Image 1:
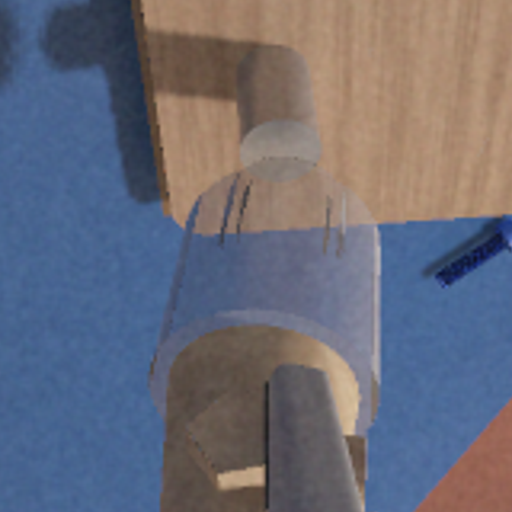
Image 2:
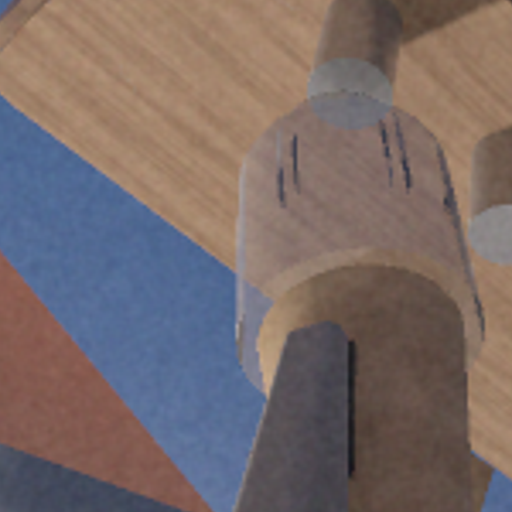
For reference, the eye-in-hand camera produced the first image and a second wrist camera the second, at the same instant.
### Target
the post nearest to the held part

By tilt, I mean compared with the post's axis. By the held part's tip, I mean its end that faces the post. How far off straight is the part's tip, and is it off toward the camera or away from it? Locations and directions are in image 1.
7.0°, away from the camera
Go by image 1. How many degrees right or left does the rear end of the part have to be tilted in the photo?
8.0° right.
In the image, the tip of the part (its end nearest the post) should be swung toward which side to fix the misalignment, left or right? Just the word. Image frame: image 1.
left
